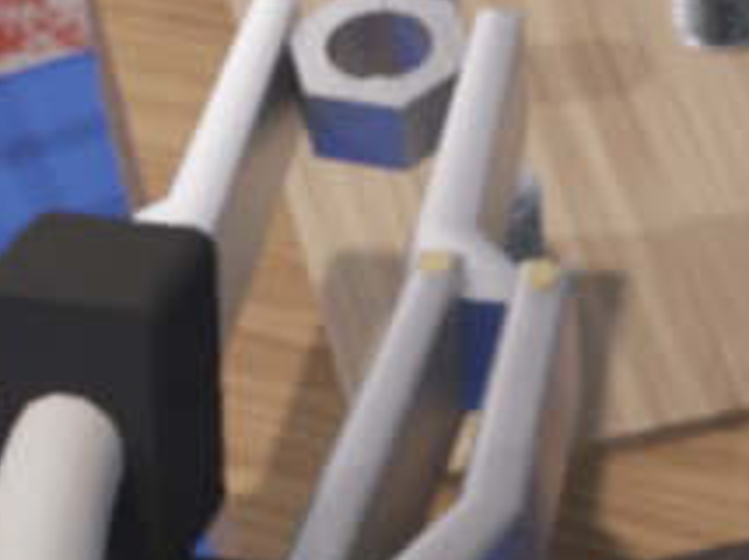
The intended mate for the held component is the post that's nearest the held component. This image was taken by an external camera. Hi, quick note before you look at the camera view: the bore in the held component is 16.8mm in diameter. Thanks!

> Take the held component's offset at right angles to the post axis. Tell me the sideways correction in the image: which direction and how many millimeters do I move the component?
Right, 15.1 mm
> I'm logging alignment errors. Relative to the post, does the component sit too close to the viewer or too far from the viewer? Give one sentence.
It sits too far from the viewer.
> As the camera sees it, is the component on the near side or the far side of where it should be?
the far side
